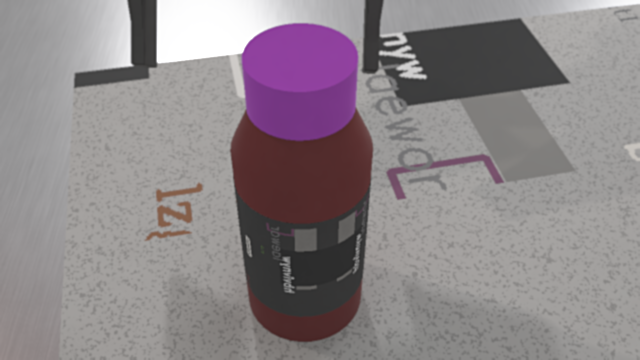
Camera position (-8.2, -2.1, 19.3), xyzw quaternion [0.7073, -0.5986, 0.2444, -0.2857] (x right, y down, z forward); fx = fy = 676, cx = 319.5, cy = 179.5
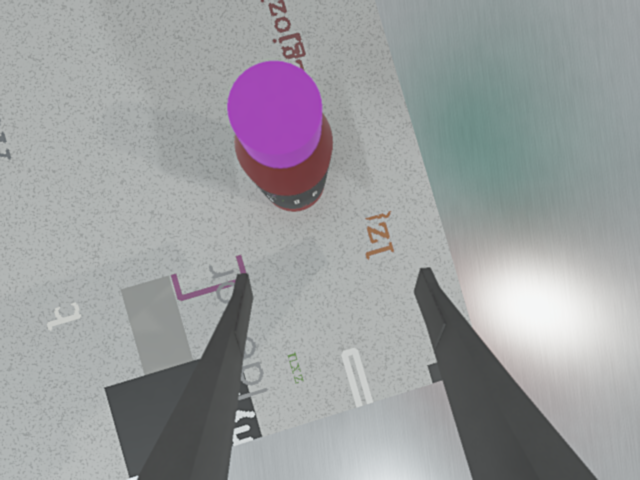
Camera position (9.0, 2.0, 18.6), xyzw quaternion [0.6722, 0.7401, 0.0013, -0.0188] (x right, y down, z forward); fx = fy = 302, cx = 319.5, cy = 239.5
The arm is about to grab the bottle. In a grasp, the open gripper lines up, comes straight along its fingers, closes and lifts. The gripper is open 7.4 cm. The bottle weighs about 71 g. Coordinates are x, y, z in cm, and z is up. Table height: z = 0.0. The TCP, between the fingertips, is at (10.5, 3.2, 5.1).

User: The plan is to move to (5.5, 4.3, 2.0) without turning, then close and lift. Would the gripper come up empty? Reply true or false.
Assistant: true

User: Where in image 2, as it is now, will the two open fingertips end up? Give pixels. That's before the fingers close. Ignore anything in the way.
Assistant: (291, 190) and (423, 187)

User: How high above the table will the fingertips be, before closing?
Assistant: 2.0 cm

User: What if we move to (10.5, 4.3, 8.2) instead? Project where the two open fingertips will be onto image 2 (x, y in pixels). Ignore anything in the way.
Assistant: (265, 299) and (478, 292)

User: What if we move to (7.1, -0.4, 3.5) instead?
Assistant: (192, 207) and (341, 203)
